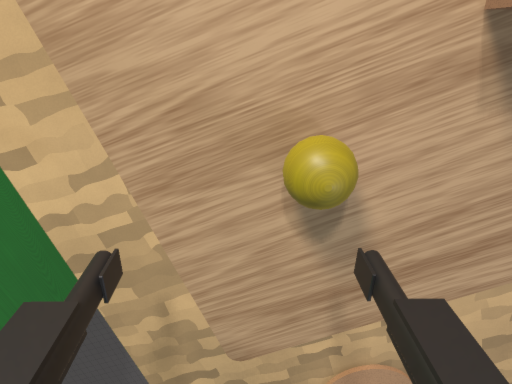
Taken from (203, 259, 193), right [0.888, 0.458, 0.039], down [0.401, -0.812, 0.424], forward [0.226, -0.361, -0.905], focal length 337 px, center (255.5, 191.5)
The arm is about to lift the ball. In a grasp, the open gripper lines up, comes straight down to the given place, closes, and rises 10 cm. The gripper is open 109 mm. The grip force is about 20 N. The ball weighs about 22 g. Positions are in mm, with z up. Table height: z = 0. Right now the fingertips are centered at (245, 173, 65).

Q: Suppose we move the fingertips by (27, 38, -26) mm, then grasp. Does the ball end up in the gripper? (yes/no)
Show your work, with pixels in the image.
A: Open fingertips: (212, 192) and (423, 194)
Their height above the table: 38 mm
Way in: clear.
The fingers overlap it by 3 mm from their tips.
They meet a corner or a slope.
That's too steep for friction to hold.
Answer: no

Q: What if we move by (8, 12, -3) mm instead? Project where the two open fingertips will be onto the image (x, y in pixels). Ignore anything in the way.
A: (149, 243) and (382, 243)

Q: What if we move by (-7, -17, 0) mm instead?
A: (96, 281) and (325, 280)

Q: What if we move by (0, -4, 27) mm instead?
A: (95, 311) and (370, 308)

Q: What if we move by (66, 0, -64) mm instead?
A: (247, 237) and (405, 237)
